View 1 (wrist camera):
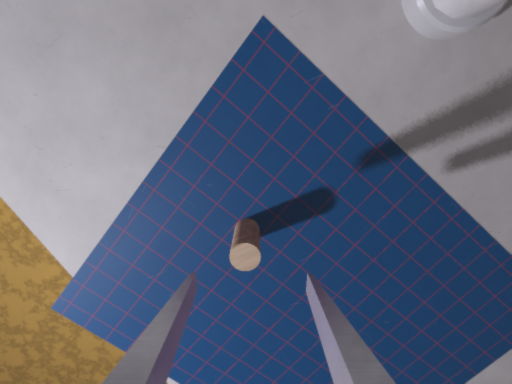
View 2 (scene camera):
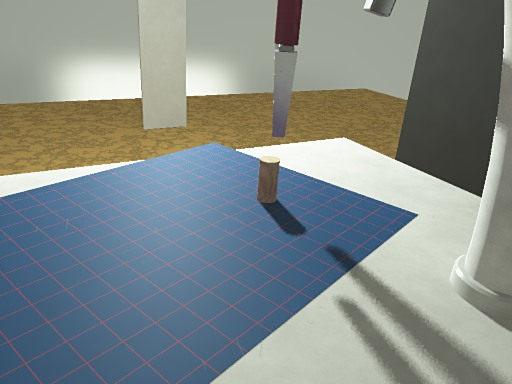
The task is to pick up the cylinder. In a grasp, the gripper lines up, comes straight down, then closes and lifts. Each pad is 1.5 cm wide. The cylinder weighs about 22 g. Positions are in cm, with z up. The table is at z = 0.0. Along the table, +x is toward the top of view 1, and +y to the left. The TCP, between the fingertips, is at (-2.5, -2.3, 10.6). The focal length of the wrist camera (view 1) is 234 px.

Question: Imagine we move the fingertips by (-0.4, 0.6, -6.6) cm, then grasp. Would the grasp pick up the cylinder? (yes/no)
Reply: yes
